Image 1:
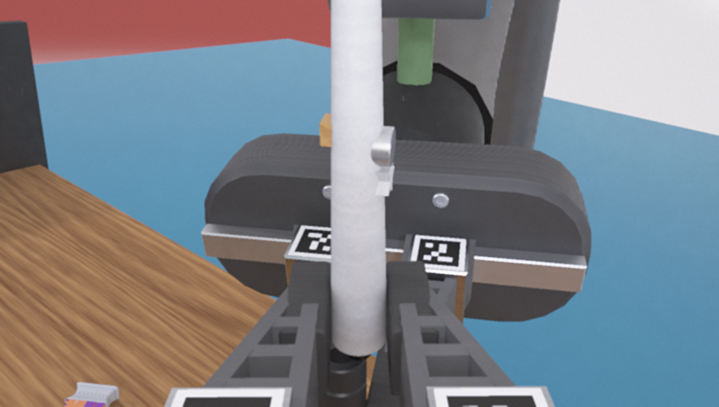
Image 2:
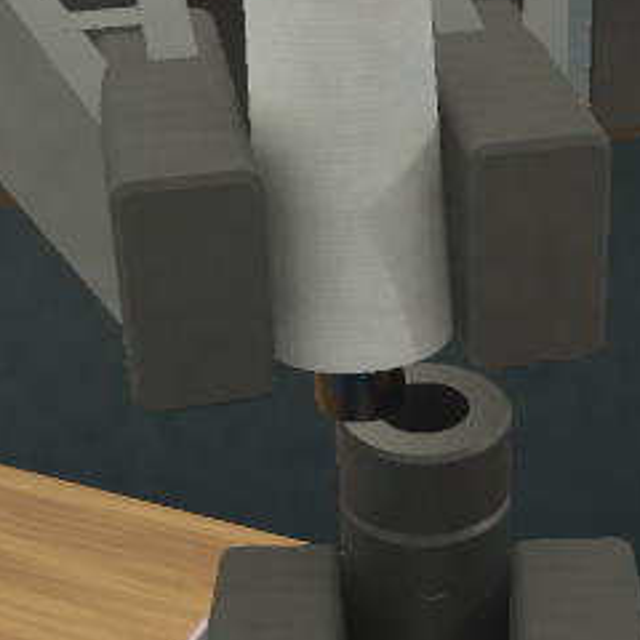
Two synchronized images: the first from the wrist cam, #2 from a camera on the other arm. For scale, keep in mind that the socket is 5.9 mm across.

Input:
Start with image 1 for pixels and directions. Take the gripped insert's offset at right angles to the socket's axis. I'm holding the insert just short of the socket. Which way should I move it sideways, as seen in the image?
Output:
Left.
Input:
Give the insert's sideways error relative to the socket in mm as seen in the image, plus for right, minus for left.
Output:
+4 mm
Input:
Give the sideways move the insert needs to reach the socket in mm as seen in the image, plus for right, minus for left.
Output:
-4 mm
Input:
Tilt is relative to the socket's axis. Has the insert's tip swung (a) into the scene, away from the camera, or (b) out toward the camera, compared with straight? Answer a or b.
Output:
a
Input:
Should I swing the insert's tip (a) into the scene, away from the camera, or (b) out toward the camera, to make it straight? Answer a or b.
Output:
b
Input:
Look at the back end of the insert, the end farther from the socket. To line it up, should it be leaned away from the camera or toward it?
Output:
Away
